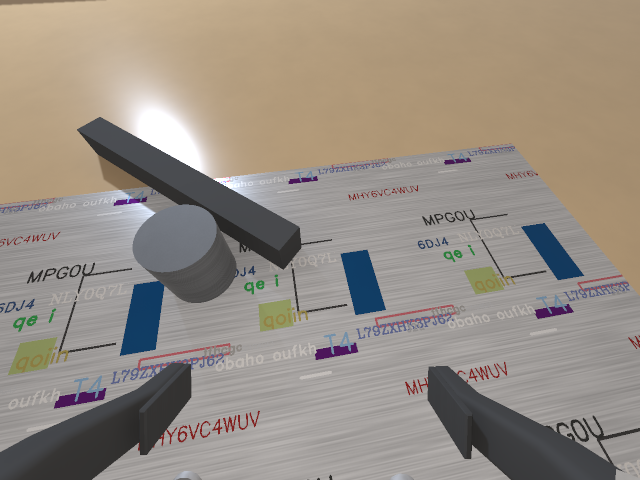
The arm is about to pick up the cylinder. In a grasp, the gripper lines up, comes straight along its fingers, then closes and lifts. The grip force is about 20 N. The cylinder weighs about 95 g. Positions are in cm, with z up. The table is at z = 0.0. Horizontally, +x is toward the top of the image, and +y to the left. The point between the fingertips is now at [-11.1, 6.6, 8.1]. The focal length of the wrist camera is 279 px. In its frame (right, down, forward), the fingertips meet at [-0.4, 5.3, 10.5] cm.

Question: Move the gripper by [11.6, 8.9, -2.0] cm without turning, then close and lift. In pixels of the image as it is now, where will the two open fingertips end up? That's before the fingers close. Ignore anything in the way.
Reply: [113, 188] and [247, 189]

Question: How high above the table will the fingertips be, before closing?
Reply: 6.1 cm

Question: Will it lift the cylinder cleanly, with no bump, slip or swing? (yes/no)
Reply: no

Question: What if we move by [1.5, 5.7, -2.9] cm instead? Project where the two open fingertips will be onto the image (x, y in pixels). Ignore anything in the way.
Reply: [107, 353] and [287, 355]

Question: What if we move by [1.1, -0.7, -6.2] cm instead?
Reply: [248, 371] and [400, 373]
